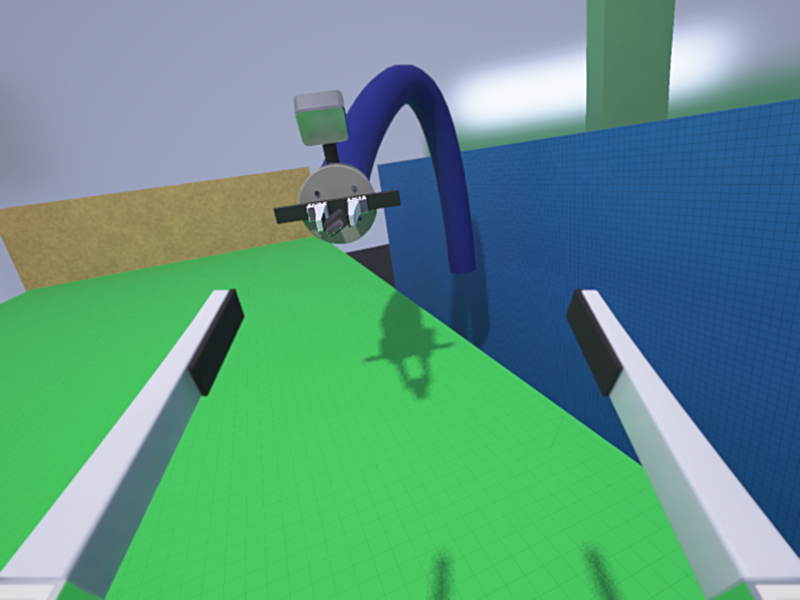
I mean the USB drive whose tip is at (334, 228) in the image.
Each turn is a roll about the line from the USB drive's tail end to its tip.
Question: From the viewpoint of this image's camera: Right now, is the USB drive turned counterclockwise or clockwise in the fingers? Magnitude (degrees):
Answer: counterclockwise, 28°
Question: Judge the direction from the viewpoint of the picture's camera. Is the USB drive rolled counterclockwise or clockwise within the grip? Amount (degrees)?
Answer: counterclockwise, 28°
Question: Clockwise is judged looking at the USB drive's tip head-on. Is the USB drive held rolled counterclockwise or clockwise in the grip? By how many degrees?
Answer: counterclockwise, 28°
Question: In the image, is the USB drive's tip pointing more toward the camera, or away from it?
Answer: toward
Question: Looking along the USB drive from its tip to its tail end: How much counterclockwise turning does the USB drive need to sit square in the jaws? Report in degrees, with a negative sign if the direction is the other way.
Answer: -28
